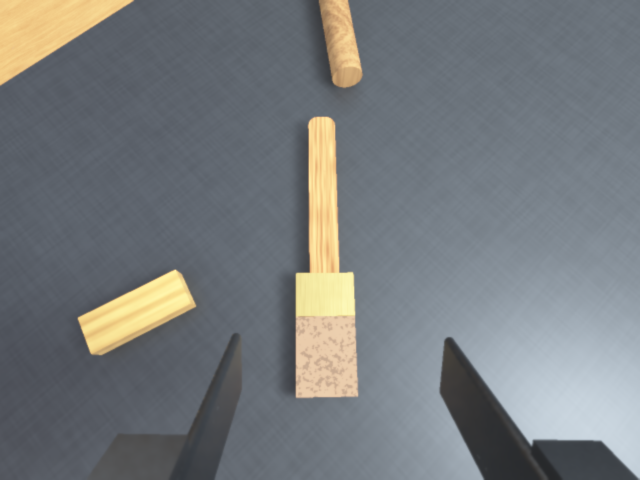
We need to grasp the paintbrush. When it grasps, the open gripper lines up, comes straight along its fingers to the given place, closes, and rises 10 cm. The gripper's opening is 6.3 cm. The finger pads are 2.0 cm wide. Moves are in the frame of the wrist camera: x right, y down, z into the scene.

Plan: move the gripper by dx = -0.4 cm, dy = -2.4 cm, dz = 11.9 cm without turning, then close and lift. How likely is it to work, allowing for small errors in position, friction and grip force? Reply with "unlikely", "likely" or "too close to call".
too close to call

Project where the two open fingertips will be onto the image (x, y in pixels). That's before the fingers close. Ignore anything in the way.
[273, 264] and [377, 266]

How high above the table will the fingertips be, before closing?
1.6 cm
